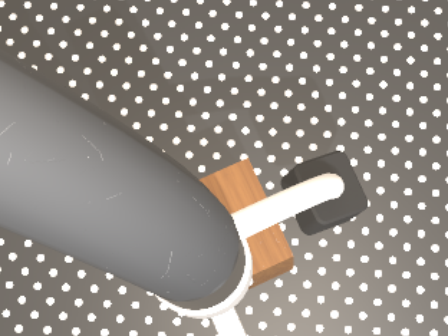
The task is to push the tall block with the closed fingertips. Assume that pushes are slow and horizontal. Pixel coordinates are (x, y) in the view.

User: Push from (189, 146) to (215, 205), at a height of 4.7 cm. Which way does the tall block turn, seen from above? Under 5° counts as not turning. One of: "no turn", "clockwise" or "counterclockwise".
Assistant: counterclockwise
